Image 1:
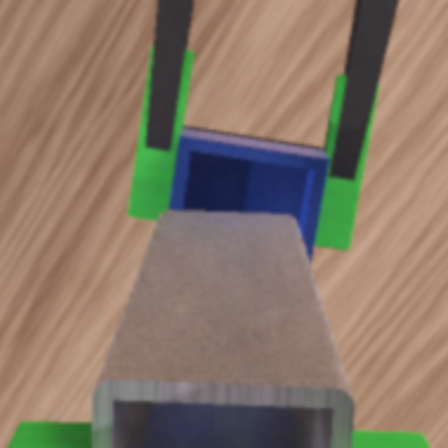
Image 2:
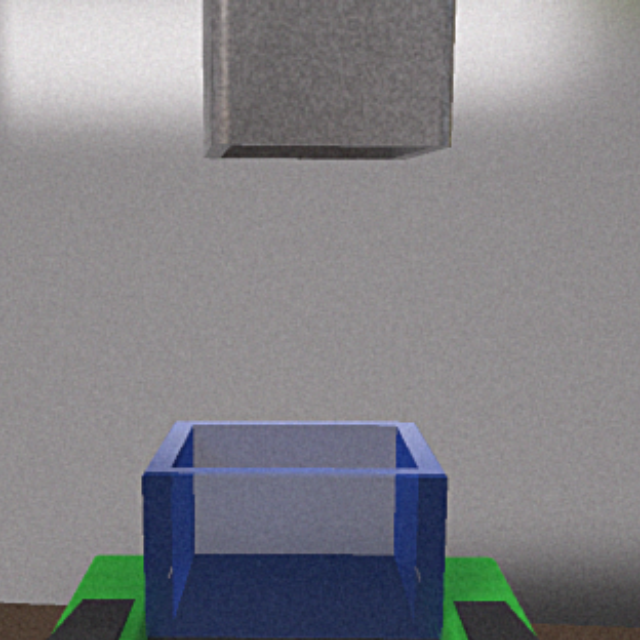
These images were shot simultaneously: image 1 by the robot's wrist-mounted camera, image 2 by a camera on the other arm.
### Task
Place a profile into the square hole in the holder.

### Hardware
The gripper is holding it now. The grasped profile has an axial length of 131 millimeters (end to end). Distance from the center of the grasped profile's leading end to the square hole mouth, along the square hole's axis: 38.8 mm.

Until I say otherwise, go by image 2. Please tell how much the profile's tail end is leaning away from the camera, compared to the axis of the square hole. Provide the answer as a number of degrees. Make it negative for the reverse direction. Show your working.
If it were straight, the profile would be seen about 94° from end-on
It's seen about 94° from end-on
Its tail end leans 94 - 94 = 0°
Final answer: 0
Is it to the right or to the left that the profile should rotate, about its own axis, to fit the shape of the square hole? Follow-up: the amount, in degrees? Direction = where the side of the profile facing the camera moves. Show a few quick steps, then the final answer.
Across its tip, its midline runs from x=207, y=151 to x=426, y=153
Matched to the square hole, that would run from x=207, y=152 to x=429, y=152
So it's rolled about 7° to the right
Final answer: left, 7°
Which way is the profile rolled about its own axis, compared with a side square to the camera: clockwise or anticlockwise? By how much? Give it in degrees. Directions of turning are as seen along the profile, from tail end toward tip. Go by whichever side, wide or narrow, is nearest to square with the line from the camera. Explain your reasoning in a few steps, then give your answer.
Across its tip, its midline runs from x=207, y=151 to x=426, y=153
Square to the camera, that would run from x=207, y=152 to x=429, y=152
So it's rolled about 8° anticlockwise
Final answer: anticlockwise, 8°
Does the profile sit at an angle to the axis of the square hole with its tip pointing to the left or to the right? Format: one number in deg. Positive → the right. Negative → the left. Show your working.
Tip at x=318, y=152
10 mm back along its center line: x=318, y=74
If it were straight, that would be at x=318, y=74
The difference has a component of 0.0 px to the right
At about 7.5 px/mm, that's 0.0 / 7.5 = 0.0 mm
Its tail end leans asin(0.0 / 10) = 0° that way
Final answer: 0
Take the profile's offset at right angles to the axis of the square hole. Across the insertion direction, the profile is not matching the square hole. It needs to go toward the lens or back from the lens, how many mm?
Toward the lens, 7.4 mm.
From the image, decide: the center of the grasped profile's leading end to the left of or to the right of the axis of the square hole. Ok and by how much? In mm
right, 2.9 mm
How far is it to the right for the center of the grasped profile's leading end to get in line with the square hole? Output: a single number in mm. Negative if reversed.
-2.9
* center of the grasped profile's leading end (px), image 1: x=225, y=280
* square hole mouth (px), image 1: x=242, y=222
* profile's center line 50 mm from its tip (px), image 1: x=223, y=337
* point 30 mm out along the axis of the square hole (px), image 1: x=243, y=243
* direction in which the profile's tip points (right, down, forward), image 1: [0.02, -0.24, 0.97]
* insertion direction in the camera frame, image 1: [0.02, -0.24, 0.97]
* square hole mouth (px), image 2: x=294, y=444
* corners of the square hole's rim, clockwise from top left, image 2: x=193, y=424, x=396, y=425, x=418, y=468, x=170, y=467
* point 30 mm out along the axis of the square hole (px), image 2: x=295, y=219
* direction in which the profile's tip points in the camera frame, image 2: [0.00, 0.97, 0.22]
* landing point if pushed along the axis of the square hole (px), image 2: x=315, y=434
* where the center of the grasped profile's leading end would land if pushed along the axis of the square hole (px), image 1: x=226, y=249
